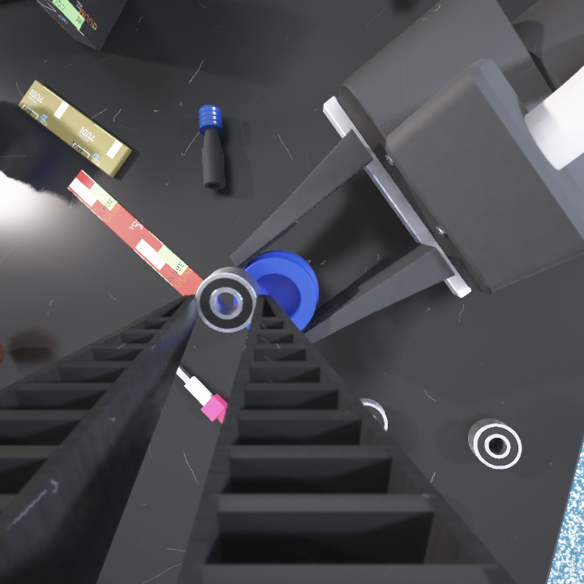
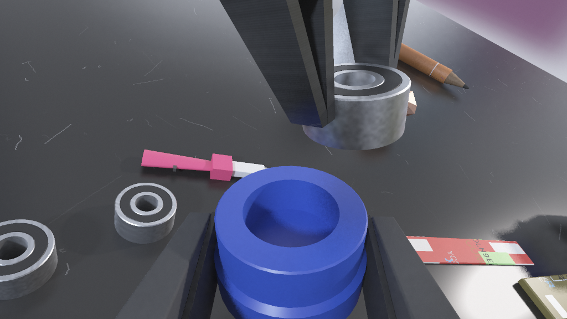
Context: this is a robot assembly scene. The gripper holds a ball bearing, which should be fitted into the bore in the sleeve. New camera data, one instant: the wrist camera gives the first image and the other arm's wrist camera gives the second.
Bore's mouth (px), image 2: (290, 209)
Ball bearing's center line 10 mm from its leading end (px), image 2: (354, 82)
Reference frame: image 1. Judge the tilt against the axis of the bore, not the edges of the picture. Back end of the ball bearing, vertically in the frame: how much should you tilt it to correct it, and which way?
4°, up
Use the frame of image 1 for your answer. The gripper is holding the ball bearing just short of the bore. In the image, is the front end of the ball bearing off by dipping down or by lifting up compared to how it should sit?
up
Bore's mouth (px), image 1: (274, 299)
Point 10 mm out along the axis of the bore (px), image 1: (272, 304)
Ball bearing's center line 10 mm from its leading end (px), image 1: (226, 303)
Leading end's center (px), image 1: (231, 295)
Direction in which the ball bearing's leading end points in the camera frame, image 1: [0.04, -0.27, 0.96]
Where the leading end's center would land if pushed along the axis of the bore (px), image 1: (240, 286)
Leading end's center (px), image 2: (352, 124)
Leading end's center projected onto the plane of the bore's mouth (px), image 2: (343, 188)
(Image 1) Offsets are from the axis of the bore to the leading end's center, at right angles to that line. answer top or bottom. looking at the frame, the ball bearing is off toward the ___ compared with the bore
top
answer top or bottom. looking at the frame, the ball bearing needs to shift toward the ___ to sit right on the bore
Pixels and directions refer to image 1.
bottom
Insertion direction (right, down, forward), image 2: [0.00, 0.82, 0.57]
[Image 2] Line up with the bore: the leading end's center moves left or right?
Left
